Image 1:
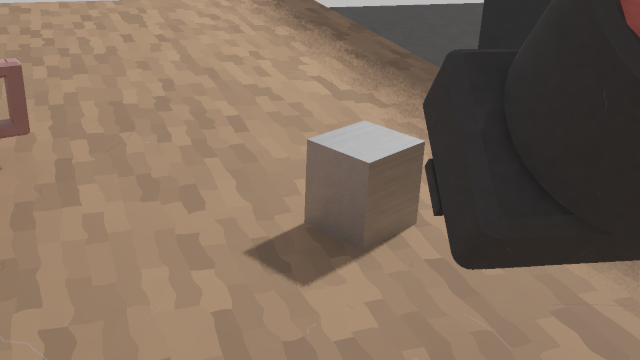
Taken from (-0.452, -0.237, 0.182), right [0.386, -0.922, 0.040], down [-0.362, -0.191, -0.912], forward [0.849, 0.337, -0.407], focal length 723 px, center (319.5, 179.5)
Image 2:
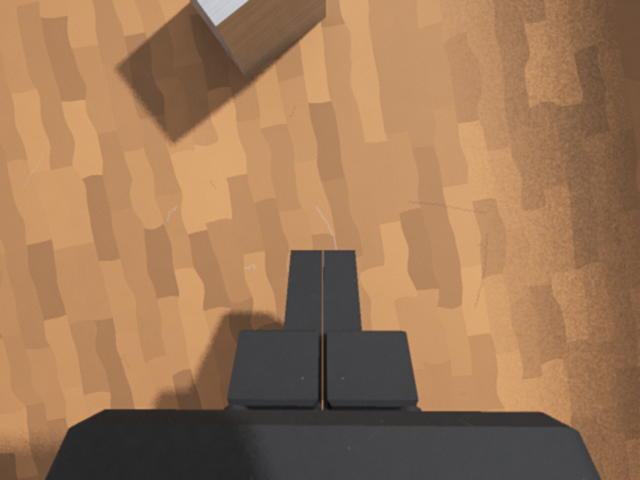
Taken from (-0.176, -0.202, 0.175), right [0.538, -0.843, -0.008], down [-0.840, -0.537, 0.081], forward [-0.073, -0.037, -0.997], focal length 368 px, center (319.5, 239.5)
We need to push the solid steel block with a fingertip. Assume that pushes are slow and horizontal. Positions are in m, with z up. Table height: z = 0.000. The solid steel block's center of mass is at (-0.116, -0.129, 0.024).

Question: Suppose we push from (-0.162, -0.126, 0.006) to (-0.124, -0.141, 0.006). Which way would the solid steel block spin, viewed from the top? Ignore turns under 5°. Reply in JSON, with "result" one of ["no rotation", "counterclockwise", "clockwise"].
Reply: {"result": "counterclockwise"}
